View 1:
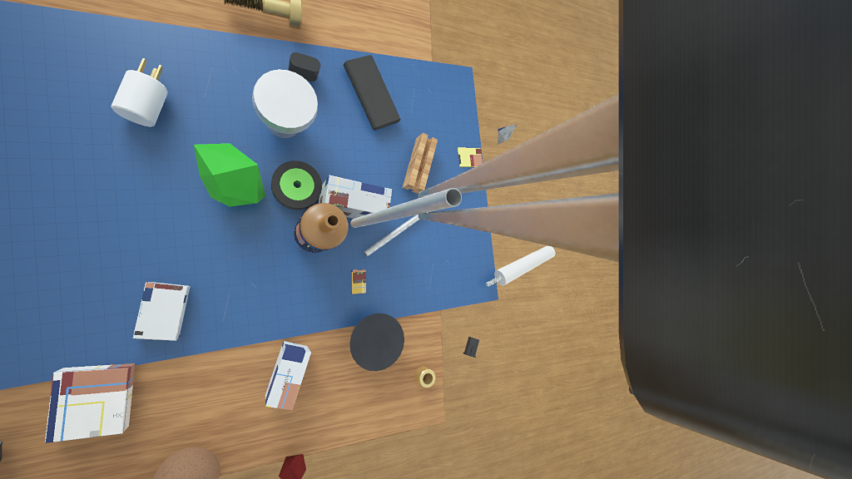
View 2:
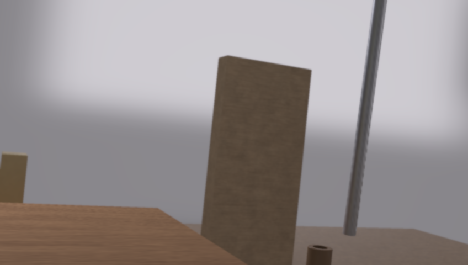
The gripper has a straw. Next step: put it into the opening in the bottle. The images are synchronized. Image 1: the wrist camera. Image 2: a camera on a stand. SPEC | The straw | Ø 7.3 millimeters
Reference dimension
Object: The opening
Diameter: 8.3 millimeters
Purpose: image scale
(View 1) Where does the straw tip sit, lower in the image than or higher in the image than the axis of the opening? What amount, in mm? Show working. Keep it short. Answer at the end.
Leading end at [355, 223], opening at [332, 220]
Gap along the axis ≈ 7.9 mm
Pushed straight in, it lands at [352, 224]
Its miss has a component of 2.8 px down in the image
Scale that way ≈ 1.21 px/mm
Offset = 2.8 / 1.21 = 2.3 mm
Final answer: Lower, 2.3 mm
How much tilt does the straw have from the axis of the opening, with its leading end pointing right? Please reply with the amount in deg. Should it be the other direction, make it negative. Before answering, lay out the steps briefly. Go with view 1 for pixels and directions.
Leading end at [355, 223]
50 mm back along its center line: [371, 218]
If it were straight, that would be at [372, 214]
The difference has a component of 0.4 px left
At about 1.43 px/mm, that's 0.4 / 1.43 = 0.3 mm
Its tail end leans asin(0.3 / 50) = 0° that way
Final answer: 0
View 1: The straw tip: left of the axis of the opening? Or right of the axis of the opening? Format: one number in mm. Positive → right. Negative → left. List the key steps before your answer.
Leading end at [355, 223], opening at [332, 220]
Gap along the axis ≈ 7.9 mm
Pushed straight in, it lands at [352, 224]
Its miss has a component of 20.0 px right
Scale that way ≈ 1.23 px/mm
Offset = 20.0 / 1.23 = 16.3 mm
Final answer: 16.3
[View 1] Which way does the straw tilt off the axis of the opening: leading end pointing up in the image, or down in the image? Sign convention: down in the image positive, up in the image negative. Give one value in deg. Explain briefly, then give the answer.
Leading end at [355, 223]
50 mm back along its center line: [371, 218]
If it were straight, that would be at [372, 214]
The difference has a component of 4.4 px down in the image
At about 1.46 px/mm, that's 4.4 / 1.46 = 3.0 mm
Its tail end leans asin(3.0 / 50) = 3° that way, so its leading end points up in the image
Final answer: -3
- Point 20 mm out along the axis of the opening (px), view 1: [337, 217]
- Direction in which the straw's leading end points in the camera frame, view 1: [-0.41, 0.02, 0.91]
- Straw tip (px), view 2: [349, 234]
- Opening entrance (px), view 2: [320, 247]
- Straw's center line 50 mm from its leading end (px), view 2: [360, 144]
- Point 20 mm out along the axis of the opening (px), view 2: [323, 210]
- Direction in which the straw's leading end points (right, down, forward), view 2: [-0.12, 0.99, 0.05]
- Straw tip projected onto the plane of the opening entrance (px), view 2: [347, 248]
